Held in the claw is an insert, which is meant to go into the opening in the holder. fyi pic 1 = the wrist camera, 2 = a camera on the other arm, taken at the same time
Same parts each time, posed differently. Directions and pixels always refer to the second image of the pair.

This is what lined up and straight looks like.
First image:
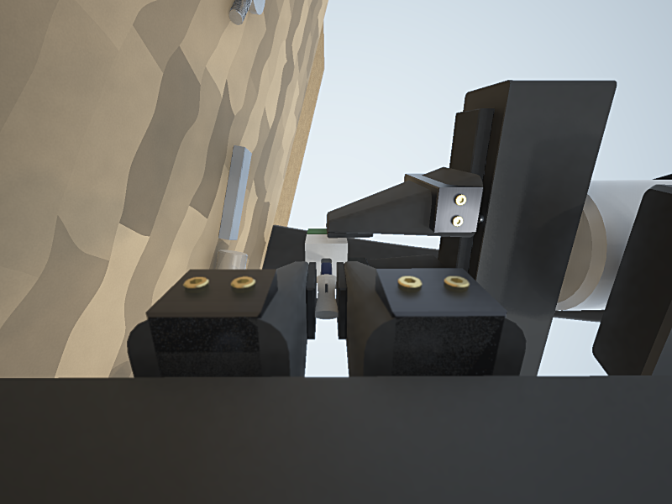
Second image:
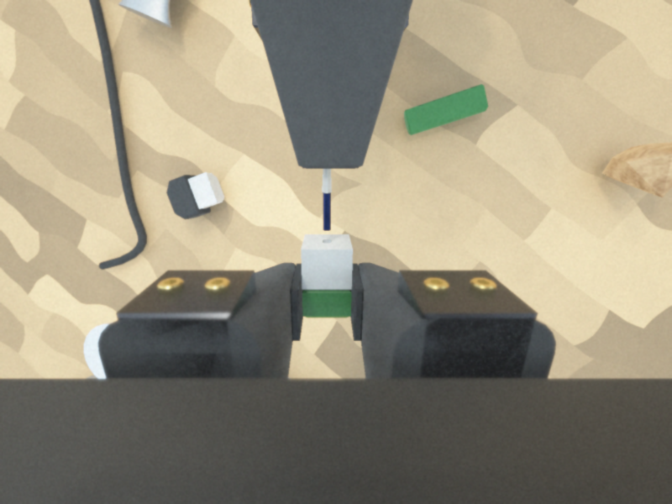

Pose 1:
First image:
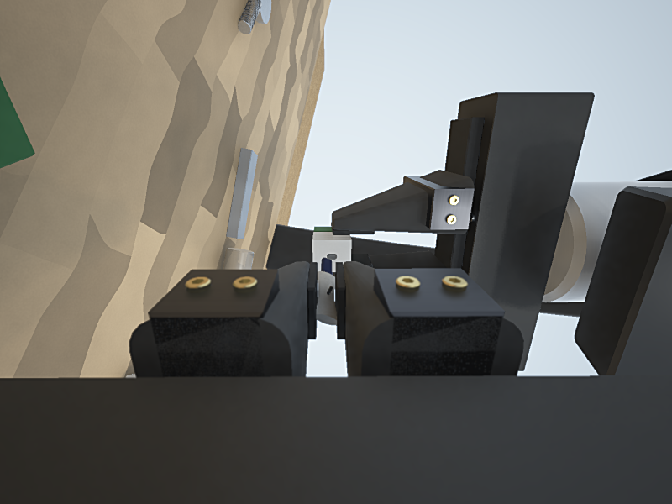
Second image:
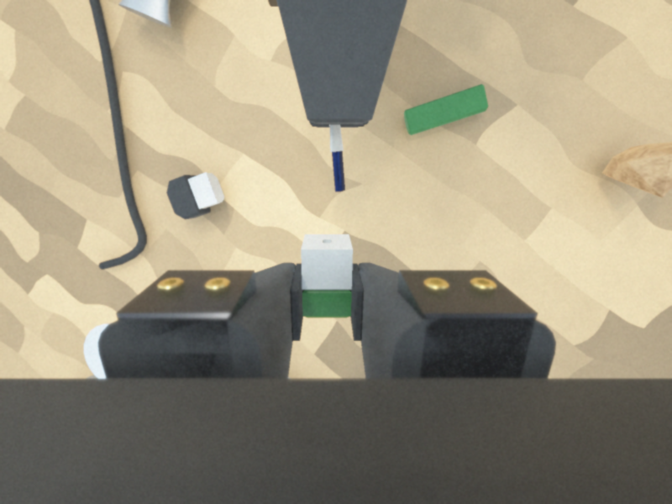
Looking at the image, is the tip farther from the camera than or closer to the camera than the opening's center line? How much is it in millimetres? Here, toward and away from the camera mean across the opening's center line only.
farther, 2.5 mm
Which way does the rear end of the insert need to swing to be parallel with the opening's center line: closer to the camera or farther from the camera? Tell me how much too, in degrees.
0.0 deg
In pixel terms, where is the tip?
(340, 190)
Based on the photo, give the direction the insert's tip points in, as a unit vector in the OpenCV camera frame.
[0.09, 0.95, 0.30]
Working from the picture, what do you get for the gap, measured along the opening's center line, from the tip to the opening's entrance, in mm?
16.0 mm

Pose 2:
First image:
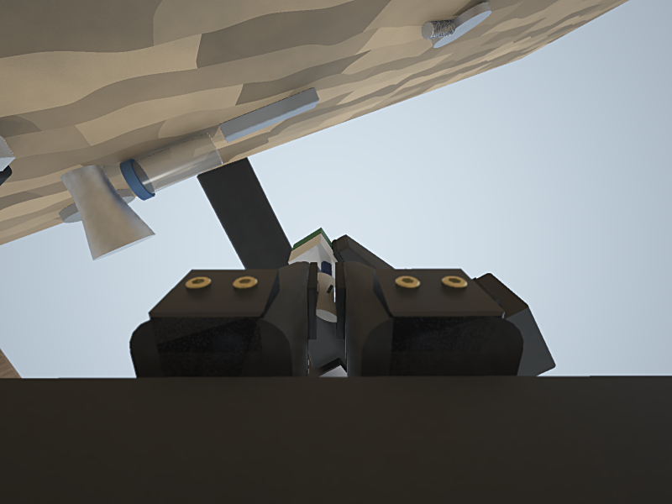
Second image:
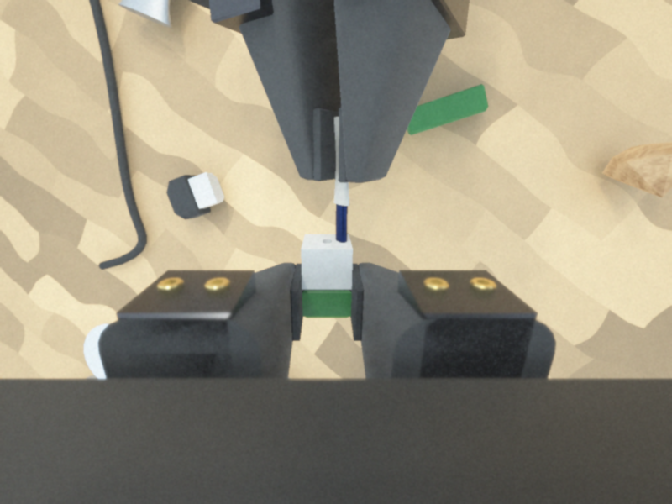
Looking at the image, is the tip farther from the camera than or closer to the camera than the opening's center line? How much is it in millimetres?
closer, 0.2 mm
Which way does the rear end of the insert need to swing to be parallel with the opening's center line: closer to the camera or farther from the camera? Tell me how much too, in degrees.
farther, 0.7 deg
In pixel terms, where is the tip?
(341, 240)
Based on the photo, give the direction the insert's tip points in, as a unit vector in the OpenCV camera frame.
[0.01, 0.95, 0.31]
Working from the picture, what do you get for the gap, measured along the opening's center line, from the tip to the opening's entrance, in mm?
0.2 mm

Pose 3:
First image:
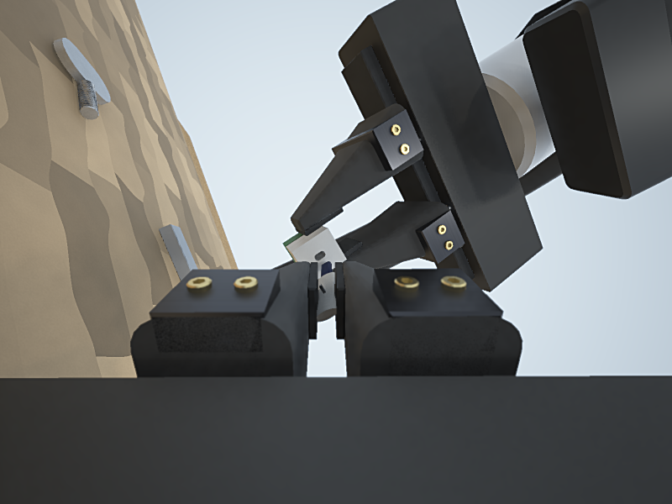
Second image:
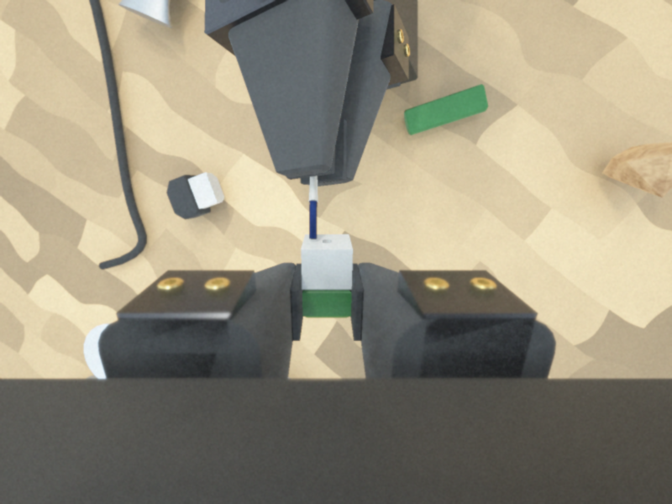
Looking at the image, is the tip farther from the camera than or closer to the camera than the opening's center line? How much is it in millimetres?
0.0 mm
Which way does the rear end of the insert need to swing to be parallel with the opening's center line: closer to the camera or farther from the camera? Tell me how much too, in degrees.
closer, 19.4 deg
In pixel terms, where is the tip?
(313, 238)
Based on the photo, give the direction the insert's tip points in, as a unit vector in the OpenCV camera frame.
[-0.01, 1.00, -0.03]
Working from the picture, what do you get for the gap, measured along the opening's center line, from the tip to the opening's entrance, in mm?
0.8 mm

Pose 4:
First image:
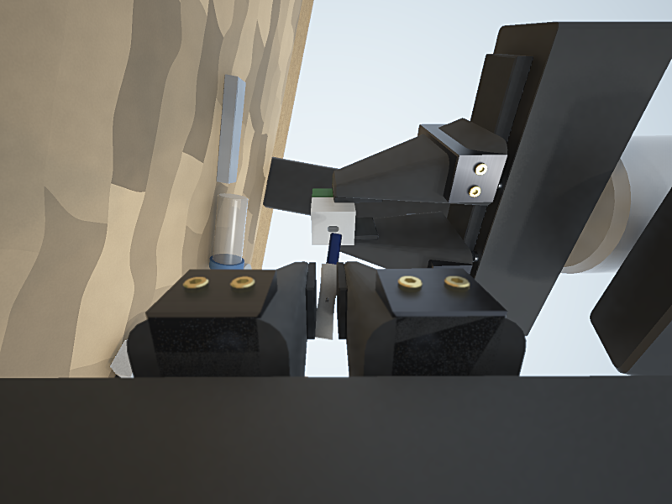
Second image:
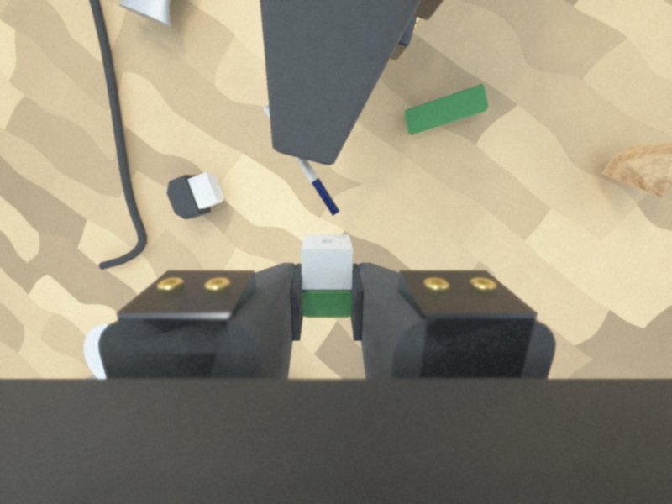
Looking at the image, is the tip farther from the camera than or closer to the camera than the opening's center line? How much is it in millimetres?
closer, 0.9 mm
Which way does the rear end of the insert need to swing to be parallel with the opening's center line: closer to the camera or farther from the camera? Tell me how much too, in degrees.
closer, 9.3 deg
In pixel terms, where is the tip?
(336, 213)
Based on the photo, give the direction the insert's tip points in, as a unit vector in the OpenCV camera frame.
[0.54, 0.83, 0.11]
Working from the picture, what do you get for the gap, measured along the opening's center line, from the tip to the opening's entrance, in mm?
9.3 mm

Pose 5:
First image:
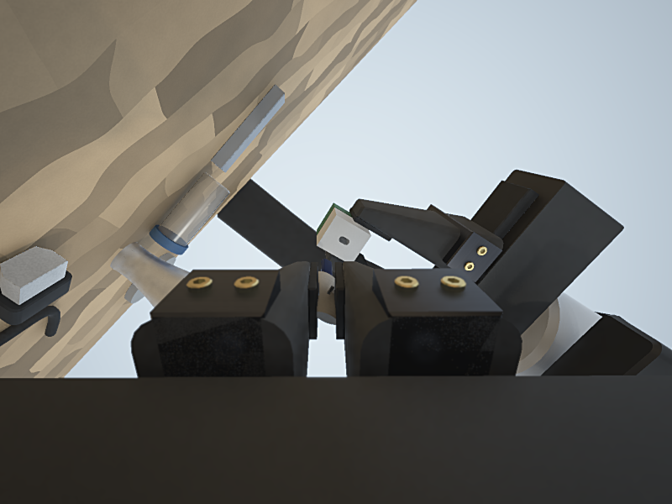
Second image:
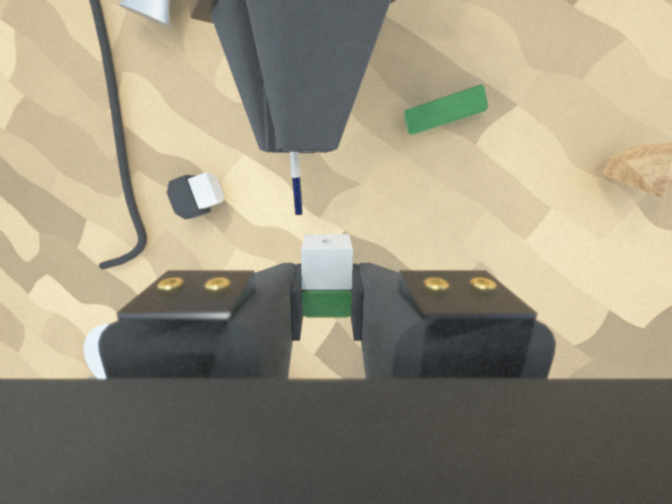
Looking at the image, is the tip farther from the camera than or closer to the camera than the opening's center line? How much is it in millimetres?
farther, 3.7 mm
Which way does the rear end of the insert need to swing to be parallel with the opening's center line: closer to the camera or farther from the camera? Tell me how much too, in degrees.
closer, 0.6 deg
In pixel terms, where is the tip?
(298, 214)
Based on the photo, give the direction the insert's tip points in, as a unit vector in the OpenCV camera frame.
[0.05, 0.96, 0.29]
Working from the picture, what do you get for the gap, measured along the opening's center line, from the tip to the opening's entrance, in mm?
8.2 mm
